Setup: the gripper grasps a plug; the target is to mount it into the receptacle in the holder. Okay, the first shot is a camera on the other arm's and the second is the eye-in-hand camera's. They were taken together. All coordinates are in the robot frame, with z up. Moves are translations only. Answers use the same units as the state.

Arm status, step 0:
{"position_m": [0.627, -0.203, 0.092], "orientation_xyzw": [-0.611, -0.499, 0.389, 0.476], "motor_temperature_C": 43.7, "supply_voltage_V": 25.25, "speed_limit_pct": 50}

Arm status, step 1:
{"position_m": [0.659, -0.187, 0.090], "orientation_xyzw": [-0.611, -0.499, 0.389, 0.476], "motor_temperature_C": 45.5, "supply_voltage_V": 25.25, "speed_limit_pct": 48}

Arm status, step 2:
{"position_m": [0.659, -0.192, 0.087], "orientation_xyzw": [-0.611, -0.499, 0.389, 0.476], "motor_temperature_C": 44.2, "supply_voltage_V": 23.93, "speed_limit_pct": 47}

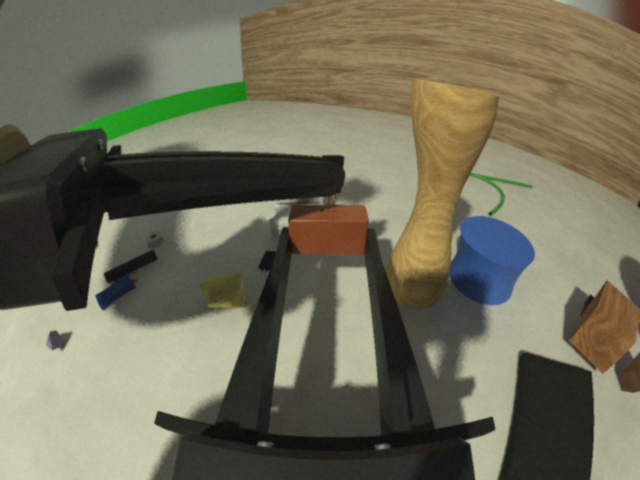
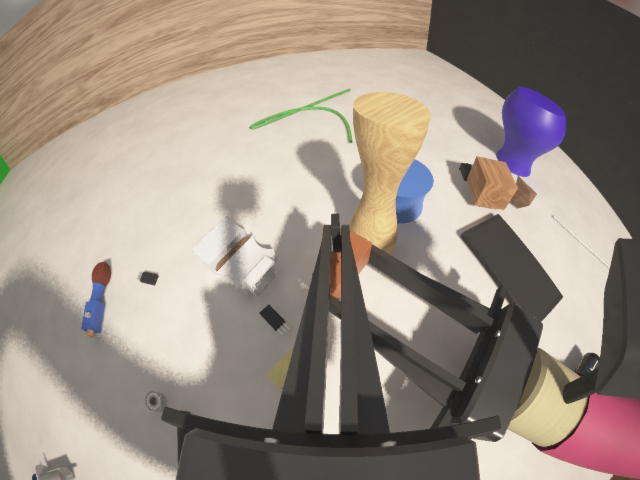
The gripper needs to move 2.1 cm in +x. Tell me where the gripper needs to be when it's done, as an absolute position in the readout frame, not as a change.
[0.680, -0.192, 0.087]

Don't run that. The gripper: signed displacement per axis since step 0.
[0.032, 0.011, -0.005]

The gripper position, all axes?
[0.659, -0.192, 0.087]
